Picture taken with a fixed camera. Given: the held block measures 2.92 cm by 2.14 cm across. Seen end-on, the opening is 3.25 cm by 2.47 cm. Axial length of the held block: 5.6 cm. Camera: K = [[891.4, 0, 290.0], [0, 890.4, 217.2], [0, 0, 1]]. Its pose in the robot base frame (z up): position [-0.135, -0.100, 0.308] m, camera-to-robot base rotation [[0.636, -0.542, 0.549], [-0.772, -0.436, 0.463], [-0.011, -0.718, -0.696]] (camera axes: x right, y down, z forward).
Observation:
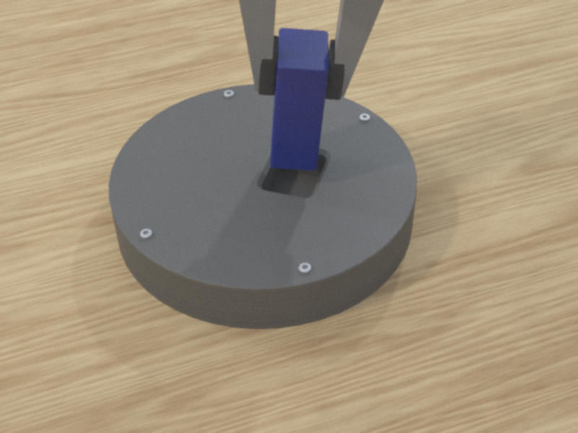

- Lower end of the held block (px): (293, 148)
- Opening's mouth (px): (294, 169)
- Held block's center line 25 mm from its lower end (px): (297, 106)
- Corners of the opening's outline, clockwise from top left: (280, 143), (328, 152), (310, 196), (259, 186)
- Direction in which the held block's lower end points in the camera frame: [-0.07, 0.70, 0.71]
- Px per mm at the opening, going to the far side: 1.4
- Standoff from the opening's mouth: 13 mm
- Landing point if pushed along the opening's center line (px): (294, 169)

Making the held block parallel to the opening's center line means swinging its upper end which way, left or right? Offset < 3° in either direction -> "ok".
Left

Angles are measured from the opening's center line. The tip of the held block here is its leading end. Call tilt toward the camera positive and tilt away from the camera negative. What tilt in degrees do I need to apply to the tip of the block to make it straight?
+2°

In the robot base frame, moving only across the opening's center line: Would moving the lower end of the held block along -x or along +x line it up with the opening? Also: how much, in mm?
0 mm

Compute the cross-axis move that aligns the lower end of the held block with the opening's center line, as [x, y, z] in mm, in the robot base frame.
[0.2, -0.1, 0.0]

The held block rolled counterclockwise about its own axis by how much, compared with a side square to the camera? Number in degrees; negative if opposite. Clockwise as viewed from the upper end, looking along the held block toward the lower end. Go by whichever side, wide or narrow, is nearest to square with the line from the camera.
+3

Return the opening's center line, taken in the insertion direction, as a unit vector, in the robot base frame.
[0.00, 0.00, -1.00]

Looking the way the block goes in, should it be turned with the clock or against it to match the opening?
With it

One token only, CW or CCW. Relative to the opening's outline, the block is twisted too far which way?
CCW

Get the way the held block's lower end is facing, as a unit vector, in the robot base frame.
[-0.03, 0.08, -1.00]
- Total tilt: 5°
